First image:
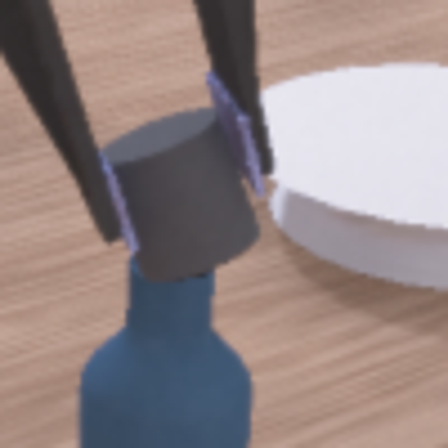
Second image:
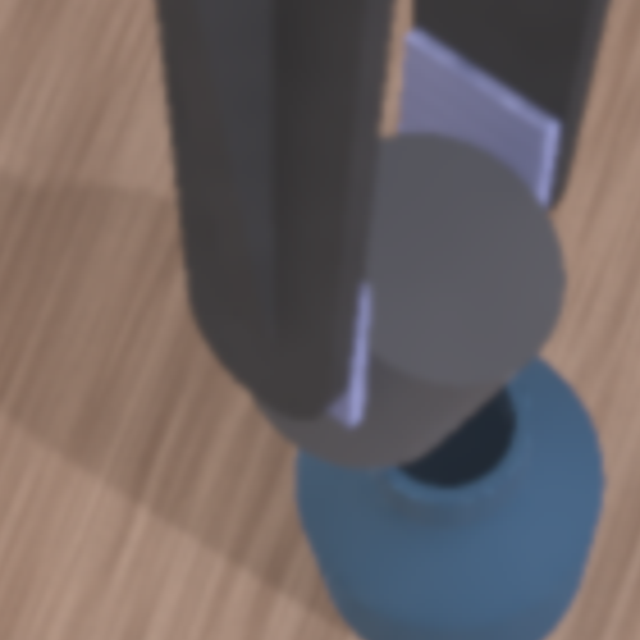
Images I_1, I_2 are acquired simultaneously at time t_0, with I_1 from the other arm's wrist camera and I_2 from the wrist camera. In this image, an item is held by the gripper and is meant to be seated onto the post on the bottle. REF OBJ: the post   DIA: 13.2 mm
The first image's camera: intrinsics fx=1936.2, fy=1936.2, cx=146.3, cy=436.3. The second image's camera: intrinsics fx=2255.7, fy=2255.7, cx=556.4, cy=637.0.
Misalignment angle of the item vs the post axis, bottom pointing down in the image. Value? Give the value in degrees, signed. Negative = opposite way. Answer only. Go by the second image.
6
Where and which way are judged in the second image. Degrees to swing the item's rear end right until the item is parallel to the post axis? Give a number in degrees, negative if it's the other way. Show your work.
Bottom at x=352, y=353
10 mm back along its center line: x=398, y=304
If it were straight, that would be at x=344, y=316
The difference has a component of 52.9 px right
At about 14.0 px/mm, that's 52.9 / 14.0 = 3.8 mm
Its rear end leans asin(3.8 / 10) = 22° that way, so its bottom points left
=> -22
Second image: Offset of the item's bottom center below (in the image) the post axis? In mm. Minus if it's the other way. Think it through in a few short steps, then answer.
Bottom at x=352, y=353, post at x=446, y=420
Gap along the axis ≈ 4.7 mm
Pushed straight on, it lands at x=355, y=369
Its miss has a component of 50.3 px up in the image
Scale that way ≈ 12.54 px/mm
Offset = 50.3 / 12.54 = 4.0 mm
=> -4.0
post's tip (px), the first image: x=171, y=261
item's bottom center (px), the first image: x=201, y=253
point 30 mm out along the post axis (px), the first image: x=180, y=69
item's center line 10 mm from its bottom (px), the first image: x=177, y=191
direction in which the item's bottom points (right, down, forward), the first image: [0.35, 0.86, 0.38]
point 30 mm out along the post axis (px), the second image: x=440, y=310
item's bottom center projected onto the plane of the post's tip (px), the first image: x=199, y=282
